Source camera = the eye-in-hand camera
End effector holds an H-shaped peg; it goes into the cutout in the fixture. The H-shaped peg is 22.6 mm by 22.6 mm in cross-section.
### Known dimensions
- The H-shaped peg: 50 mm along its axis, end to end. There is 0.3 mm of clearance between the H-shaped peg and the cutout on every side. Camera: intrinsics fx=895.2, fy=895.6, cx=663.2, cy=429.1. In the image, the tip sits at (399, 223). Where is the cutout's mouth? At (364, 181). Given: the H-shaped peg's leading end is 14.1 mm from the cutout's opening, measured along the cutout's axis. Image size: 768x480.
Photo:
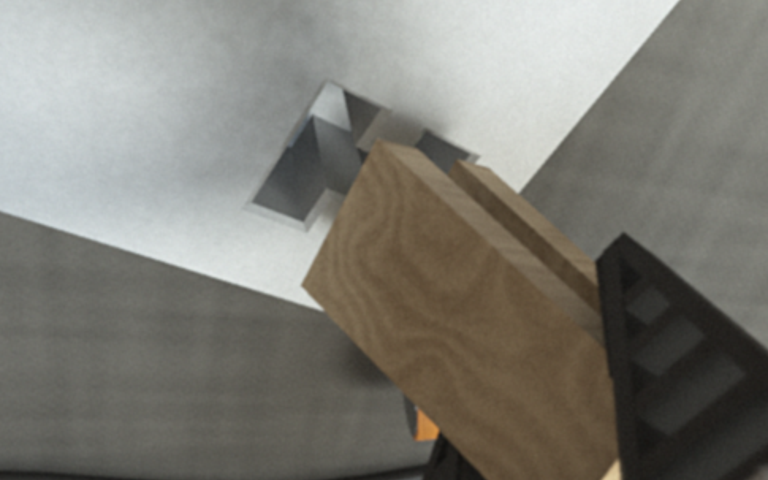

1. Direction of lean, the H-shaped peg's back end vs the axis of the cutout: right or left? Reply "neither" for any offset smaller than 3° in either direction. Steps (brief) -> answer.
Tip at (399, 223)
30 mm back along its center line: (543, 362)
If it were straight, that would be at (439, 388)
The difference has a component of 109.6 px right
At about 8.06 px/mm, that's 109.6 / 8.06 = 13.6 mm
Its back end leans asin(13.6 / 30) = 27° that way, so its tip points left
So: Right

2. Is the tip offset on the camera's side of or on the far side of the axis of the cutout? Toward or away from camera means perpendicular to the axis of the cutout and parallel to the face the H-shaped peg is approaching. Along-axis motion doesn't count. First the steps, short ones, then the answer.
Tip at (399, 223), cutout at (364, 181)
Gap along the axis ≈ 14.1 mm
Pushed straight in, it lands at (383, 159)
Its miss has a component of 19.3 px towards the camera
Scale that way ≈ 5.61 px/mm
Offset = 19.3 / 5.61 = 3.4 mm
So: Camera's side

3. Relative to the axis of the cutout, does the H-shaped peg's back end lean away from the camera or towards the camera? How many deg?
Away, 7°

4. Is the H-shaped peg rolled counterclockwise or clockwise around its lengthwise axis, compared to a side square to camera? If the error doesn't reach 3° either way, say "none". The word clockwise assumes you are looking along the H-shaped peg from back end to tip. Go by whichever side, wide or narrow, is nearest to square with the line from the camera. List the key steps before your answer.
Across its tip, its midline runs from (363, 288) to (437, 154)
Square to the camera, that would run from (341, 281) to (456, 165)
So it's rolled about 24° counterclockwise
So: Counterclockwise

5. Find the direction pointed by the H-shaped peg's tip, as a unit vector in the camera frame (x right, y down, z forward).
[-0.70, -0.66, 0.26]

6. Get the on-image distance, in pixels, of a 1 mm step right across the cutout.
6.9

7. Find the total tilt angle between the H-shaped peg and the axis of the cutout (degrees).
28°
